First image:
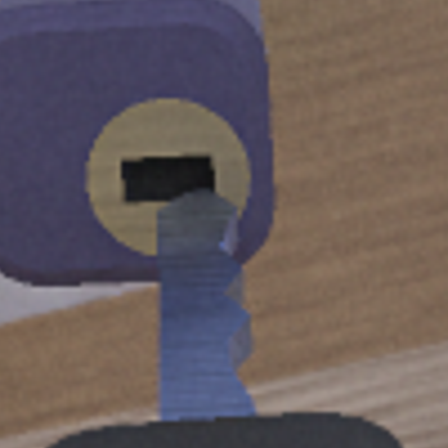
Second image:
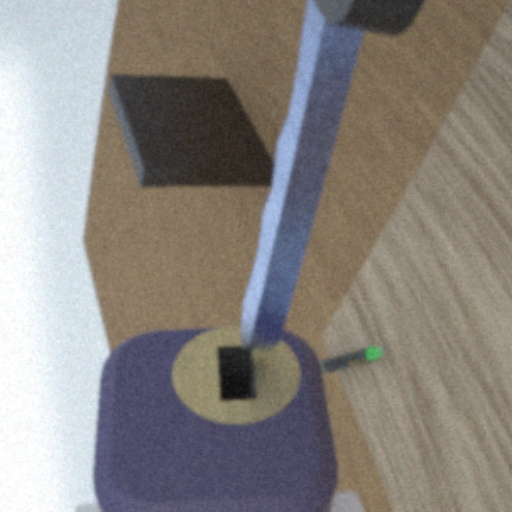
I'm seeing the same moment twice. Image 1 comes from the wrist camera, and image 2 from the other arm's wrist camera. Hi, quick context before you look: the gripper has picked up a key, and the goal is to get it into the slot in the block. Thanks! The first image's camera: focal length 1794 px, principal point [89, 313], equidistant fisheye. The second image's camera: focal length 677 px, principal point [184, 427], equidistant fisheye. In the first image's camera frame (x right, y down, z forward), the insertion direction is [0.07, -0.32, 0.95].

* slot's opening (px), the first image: [168, 178]
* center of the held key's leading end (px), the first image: [199, 207]
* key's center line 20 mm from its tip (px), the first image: [207, 338]
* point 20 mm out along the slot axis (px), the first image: [159, 255]
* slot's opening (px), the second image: [236, 372]
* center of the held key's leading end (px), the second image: [255, 342]
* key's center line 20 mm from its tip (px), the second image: [300, 159]
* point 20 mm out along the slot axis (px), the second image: [234, 195]
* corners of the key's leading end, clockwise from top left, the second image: [240, 335], [267, 337], [269, 350], [242, 348]
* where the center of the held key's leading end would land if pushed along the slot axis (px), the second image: [254, 353]
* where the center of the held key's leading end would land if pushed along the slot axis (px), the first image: [200, 202]
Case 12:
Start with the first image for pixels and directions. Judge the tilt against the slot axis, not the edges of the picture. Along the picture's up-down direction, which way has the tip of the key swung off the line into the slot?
Upward
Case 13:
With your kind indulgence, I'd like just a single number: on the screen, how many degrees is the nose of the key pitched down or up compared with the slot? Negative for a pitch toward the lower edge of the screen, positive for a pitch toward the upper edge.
+9°
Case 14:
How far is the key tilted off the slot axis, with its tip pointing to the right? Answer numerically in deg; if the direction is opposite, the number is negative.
-2
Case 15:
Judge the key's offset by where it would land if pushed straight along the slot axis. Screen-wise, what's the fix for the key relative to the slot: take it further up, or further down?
Take it further up on the screen.
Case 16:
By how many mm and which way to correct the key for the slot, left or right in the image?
2.4 mm left
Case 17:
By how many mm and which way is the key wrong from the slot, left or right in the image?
2.4 mm right
